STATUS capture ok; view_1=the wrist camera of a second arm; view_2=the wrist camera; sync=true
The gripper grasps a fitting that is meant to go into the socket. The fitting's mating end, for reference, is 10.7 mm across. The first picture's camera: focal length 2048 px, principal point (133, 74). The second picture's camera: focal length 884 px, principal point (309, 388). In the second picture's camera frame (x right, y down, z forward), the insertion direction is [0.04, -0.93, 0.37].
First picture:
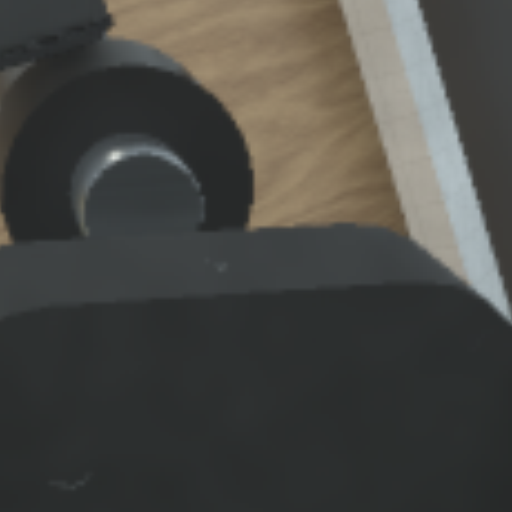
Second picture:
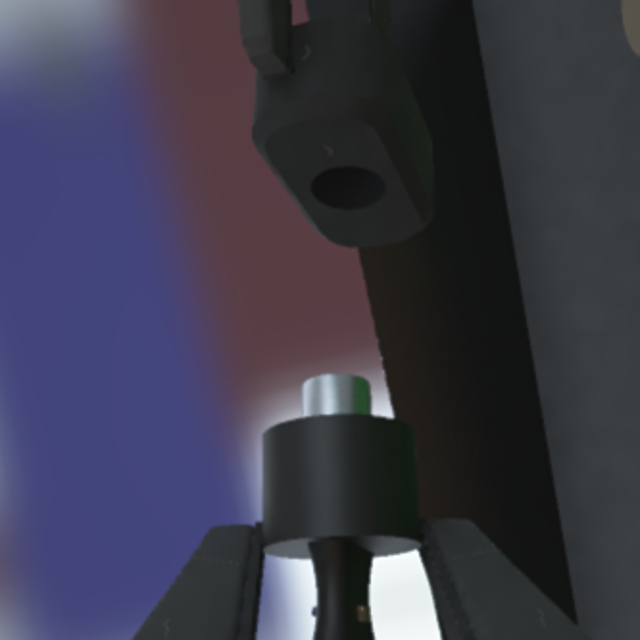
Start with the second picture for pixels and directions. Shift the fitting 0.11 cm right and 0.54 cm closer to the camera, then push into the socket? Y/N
No. Tilt the fitting's tail end 3° left and 3° closer to the camera, pivoting on its tip. Then make that move, and guide it straight in.
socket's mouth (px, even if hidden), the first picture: (173, 375)
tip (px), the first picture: (142, 211)
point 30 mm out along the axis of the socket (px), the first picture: (93, 254)
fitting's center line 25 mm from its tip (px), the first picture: (104, 153)
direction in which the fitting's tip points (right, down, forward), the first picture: [0.15, 0.16, -0.98]
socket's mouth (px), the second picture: (348, 188)
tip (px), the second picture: (336, 384)
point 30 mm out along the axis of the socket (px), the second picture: (344, 360)
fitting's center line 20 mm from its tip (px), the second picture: (340, 514)
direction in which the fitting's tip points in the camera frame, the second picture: [-0.02, -0.95, 0.32]
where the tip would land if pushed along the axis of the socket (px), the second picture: (340, 207)
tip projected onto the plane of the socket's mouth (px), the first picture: (238, 330)
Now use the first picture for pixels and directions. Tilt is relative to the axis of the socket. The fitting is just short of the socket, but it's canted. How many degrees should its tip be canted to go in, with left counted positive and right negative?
-4°
